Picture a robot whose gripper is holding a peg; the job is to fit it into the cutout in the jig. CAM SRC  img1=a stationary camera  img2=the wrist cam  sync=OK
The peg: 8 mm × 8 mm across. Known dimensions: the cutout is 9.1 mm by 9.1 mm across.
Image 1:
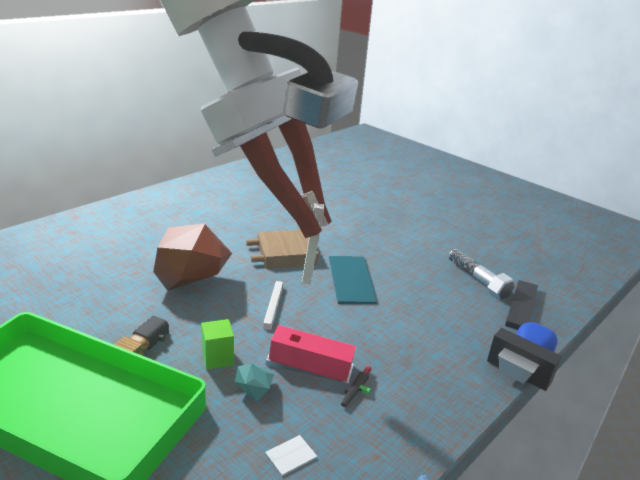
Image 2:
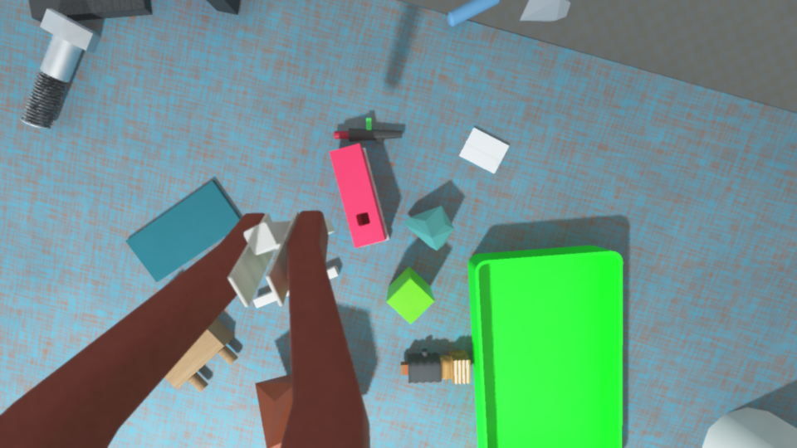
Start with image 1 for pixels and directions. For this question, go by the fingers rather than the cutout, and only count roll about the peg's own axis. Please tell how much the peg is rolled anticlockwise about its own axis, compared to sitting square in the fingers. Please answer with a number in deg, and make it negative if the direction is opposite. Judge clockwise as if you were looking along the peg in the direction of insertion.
24
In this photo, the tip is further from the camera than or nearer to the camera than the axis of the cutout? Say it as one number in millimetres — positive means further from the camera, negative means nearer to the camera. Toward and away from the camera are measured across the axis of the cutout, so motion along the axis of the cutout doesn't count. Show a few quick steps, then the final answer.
Tip at (306, 281), cutout at (295, 338)
Gap along the axis ≈ 54.3 mm
Pushed straight in, it lands at (298, 328)
Its miss has a component of 9.5 px further from the camera
Scale that way ≈ 0.7 px/mm
Offset = 9.5 / 0.7 = 13.6 mm
Answer: 13.6
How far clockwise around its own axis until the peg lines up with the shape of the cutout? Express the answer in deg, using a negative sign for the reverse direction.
12
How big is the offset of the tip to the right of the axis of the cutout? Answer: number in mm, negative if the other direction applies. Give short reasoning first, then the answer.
Tip at (306, 281), cutout at (295, 338)
Gap along the axis ≈ 54.3 mm
Pushed straight in, it lands at (298, 328)
Its miss has a component of 1.4 px to the right
Scale that way ≈ 1.09 px/mm
Offset = 1.4 / 1.09 = 1.3 mm
Answer: 1.3
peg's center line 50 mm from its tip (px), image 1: (314, 232)
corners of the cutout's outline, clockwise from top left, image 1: (292, 333), (301, 336), (299, 342), (289, 339)
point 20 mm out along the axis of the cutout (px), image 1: (298, 321)
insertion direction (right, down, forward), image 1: [-0.14, 0.85, 0.51]
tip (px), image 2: (326, 227)
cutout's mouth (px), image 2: (363, 218)
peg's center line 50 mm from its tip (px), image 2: (291, 233)
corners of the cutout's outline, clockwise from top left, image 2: (355, 214), (367, 211), (370, 223), (358, 226)
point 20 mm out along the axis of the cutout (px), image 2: (358, 219)
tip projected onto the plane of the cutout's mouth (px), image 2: (345, 224)
